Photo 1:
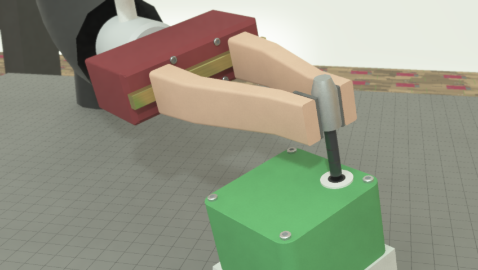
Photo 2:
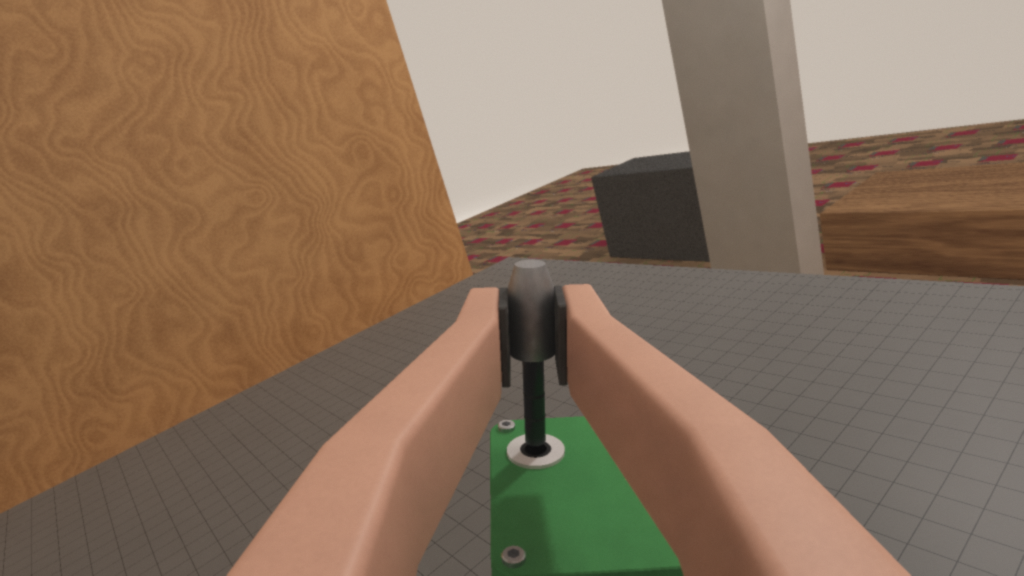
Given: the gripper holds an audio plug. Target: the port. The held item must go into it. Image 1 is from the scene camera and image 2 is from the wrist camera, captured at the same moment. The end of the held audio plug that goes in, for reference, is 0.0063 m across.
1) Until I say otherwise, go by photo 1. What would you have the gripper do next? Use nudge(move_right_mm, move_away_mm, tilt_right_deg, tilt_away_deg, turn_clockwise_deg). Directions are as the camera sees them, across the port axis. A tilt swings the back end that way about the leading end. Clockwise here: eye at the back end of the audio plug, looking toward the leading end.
nudge(-0.1, 0.1, 0, 0, 0)
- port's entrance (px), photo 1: (336, 178)
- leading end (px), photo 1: (336, 175)
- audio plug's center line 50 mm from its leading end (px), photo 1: (324, 90)
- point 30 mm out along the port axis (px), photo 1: (329, 128)
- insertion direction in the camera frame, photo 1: [0.19, 0.88, 0.44]
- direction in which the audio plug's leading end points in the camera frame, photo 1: [0.19, 0.88, 0.44]
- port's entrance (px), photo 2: (535, 448)
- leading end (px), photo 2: (535, 442)
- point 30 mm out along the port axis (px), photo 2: (533, 358)
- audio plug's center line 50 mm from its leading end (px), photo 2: (530, 286)
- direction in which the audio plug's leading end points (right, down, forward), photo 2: [0.04, 0.95, 0.31]
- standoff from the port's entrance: 2.0 mm
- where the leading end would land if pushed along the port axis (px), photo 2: (535, 448)
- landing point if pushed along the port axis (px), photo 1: (336, 178)
